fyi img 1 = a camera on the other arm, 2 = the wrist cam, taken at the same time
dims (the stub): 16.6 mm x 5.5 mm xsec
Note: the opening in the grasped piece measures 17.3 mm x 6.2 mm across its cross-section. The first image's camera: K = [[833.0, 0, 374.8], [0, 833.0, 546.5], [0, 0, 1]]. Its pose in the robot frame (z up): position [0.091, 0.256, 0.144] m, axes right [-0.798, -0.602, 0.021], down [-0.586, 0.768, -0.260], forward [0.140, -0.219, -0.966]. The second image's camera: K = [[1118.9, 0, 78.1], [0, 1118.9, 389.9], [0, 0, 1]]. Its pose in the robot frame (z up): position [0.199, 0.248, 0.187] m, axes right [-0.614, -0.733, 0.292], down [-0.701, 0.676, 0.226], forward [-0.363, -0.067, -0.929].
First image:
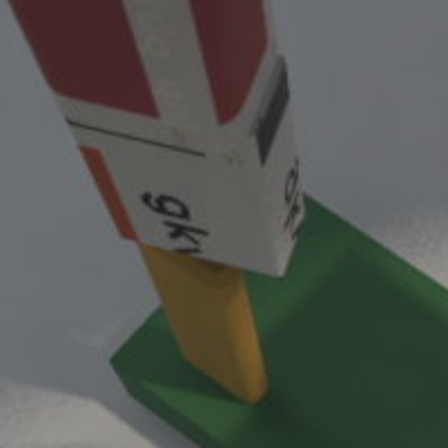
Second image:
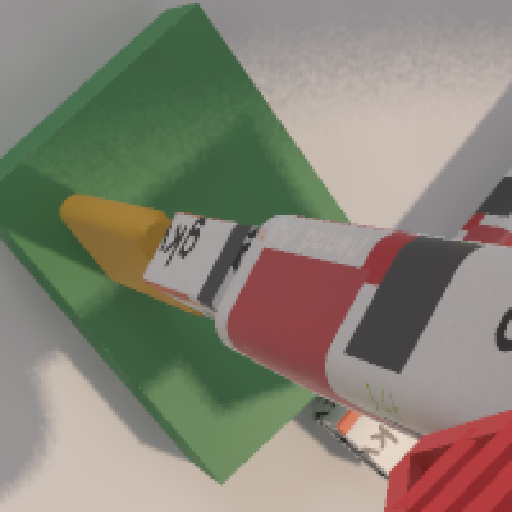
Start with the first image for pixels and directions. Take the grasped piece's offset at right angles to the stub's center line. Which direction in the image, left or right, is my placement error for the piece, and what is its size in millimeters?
Right, 4 mm
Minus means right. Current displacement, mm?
-4 mm
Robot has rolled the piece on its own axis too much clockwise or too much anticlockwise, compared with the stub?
anticlockwise
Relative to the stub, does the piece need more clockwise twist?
Yes.
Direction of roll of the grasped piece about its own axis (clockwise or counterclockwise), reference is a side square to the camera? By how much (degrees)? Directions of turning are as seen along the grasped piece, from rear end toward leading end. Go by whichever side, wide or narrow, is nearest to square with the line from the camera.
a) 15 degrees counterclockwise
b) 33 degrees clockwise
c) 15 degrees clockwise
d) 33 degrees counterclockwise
b
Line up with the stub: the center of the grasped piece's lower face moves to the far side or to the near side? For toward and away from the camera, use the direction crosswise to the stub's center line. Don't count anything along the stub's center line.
Far side
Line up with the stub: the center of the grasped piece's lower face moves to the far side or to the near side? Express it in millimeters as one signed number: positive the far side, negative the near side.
2
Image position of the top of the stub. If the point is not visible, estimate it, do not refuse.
[182, 239]
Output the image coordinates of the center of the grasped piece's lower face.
[212, 225]
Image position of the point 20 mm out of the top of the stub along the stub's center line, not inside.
[143, 122]
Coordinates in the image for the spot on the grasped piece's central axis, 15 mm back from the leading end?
[186, 134]
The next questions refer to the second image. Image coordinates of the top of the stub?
[182, 265]
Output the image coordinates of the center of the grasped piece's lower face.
[225, 282]
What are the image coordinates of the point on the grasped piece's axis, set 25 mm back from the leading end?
[317, 310]
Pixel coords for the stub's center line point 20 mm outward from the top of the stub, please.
[248, 286]
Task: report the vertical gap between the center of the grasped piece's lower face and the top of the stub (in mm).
4
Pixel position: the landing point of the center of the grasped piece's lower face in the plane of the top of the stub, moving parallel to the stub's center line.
[212, 278]
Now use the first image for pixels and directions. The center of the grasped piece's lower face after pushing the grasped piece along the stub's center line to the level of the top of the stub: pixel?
[218, 246]
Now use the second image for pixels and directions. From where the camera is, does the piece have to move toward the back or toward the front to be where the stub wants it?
front
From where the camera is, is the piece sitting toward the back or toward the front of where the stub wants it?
back
